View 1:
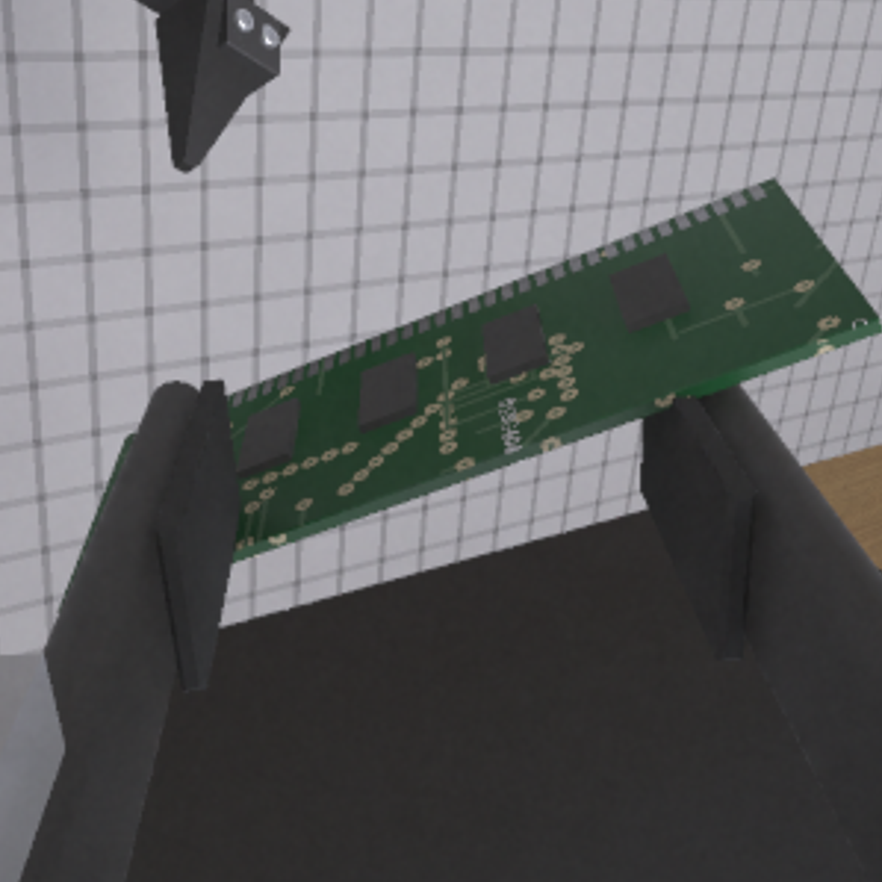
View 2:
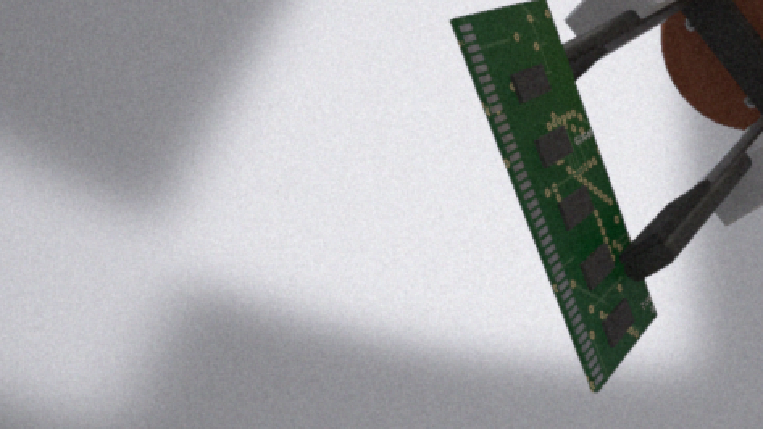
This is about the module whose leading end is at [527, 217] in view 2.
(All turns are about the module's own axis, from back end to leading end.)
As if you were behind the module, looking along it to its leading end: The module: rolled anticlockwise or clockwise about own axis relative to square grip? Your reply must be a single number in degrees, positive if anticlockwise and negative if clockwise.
21
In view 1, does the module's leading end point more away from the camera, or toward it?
Away
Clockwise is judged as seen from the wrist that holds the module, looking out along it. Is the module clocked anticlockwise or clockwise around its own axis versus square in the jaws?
Anticlockwise
